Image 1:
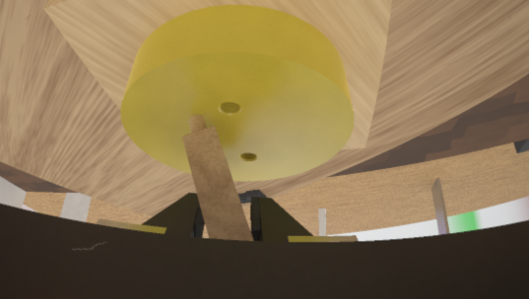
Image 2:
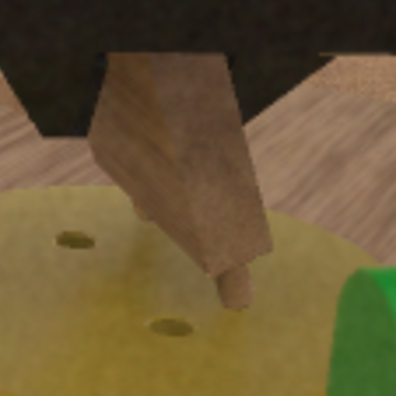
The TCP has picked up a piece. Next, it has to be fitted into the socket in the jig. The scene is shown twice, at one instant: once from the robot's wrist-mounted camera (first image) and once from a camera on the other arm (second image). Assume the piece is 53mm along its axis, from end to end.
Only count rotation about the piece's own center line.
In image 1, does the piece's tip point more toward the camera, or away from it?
Away

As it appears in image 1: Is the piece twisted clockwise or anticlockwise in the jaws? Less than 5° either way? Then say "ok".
Anticlockwise

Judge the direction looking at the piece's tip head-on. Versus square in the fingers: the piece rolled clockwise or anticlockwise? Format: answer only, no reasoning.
Clockwise

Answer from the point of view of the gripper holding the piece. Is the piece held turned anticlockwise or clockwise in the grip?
Anticlockwise
